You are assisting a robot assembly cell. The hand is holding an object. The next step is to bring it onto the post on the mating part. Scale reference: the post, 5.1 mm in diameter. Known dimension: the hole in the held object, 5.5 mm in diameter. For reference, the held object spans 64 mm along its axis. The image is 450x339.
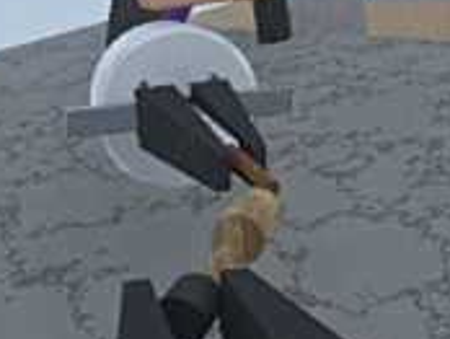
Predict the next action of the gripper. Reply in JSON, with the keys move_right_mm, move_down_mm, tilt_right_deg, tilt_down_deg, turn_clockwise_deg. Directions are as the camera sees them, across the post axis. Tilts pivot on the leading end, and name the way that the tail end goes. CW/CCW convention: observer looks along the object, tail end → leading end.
{"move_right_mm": 5.7, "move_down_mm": -2.2, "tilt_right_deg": 31, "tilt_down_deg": -2, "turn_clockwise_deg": 0}
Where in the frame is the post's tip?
[271, 188]
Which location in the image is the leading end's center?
[260, 205]
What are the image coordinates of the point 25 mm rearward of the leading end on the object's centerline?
[235, 242]
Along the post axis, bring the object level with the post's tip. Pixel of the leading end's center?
[252, 197]
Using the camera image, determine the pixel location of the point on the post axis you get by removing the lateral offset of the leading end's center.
[280, 196]
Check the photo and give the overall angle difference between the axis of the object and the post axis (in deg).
31.1
